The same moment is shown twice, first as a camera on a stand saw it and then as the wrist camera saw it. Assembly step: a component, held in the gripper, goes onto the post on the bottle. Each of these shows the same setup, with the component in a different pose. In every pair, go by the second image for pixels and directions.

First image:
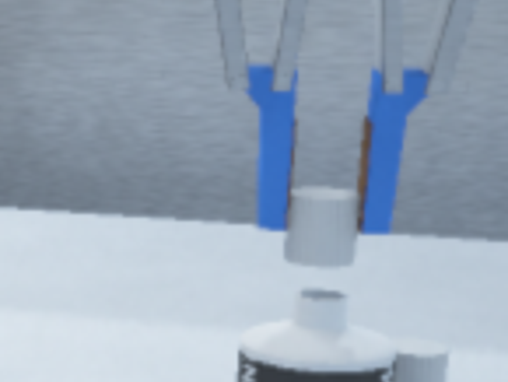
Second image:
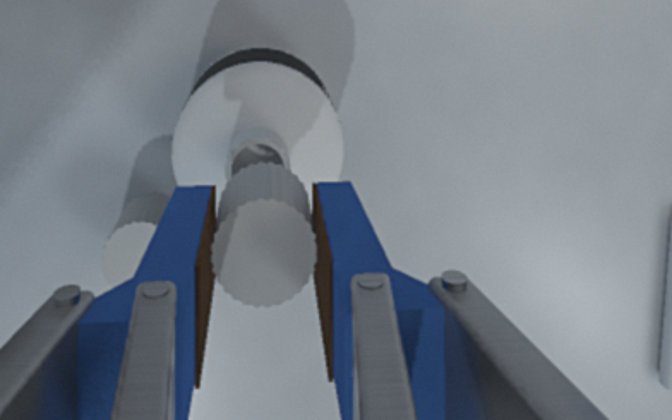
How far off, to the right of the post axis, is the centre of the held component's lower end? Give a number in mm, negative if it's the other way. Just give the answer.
2

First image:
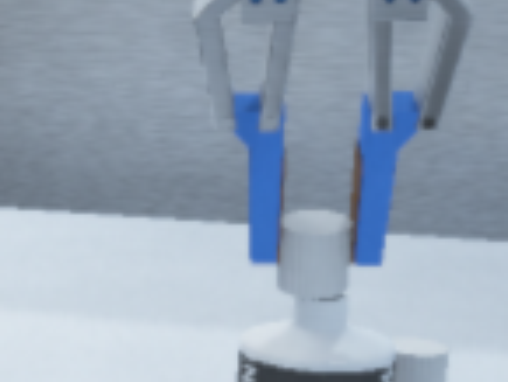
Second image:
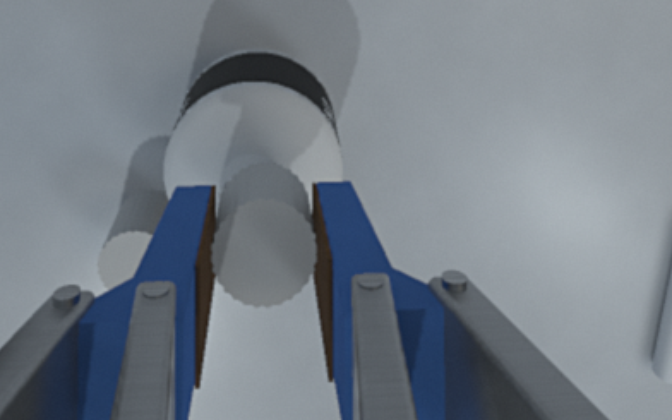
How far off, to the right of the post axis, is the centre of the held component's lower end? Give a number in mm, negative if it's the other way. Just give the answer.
4
